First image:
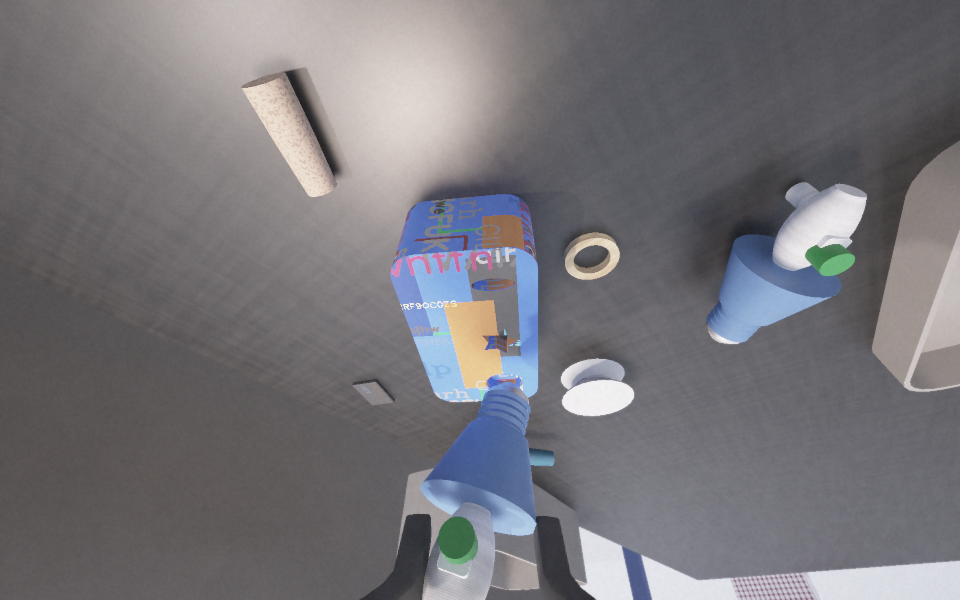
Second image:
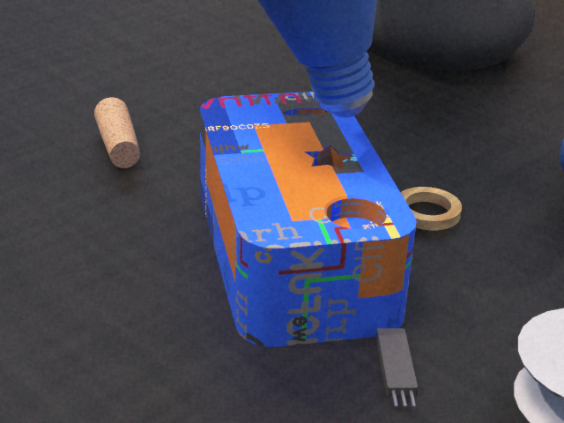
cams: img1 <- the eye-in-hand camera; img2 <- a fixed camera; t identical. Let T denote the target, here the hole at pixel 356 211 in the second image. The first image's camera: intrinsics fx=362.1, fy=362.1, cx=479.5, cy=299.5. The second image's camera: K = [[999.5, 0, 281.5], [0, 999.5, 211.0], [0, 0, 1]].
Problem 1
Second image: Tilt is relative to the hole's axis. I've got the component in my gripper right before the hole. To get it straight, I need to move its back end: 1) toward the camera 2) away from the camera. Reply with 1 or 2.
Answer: 2
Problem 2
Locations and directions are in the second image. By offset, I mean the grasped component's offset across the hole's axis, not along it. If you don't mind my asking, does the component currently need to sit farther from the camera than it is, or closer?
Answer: closer
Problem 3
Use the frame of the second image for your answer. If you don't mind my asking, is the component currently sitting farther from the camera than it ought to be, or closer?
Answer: farther
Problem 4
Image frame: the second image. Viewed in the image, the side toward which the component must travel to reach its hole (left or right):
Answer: Right
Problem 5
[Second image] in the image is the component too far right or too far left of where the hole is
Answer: too far left
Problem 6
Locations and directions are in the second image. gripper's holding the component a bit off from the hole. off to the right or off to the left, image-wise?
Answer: to the left
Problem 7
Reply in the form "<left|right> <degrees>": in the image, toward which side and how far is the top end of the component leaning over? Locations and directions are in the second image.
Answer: left 16
